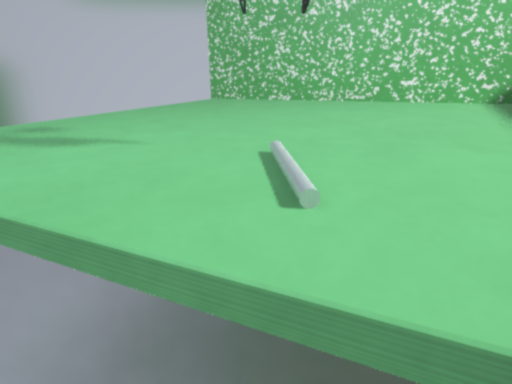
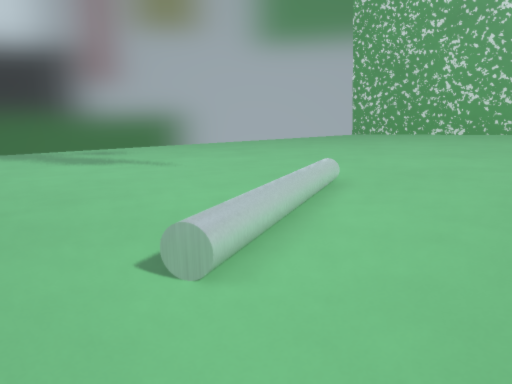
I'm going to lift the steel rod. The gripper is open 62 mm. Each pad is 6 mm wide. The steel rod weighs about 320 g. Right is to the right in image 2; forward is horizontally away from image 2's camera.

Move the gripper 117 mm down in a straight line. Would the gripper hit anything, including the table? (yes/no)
no
